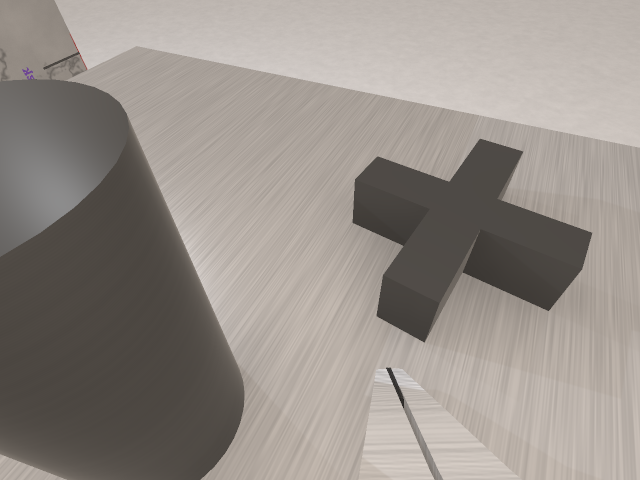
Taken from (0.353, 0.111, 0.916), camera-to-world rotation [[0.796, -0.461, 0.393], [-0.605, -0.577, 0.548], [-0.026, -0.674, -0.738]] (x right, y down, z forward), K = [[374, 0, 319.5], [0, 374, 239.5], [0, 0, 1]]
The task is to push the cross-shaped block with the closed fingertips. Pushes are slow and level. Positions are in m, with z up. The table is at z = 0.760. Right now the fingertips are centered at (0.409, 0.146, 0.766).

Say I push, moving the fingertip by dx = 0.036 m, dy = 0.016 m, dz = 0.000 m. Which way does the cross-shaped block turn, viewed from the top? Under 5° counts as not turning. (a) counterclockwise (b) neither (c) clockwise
b
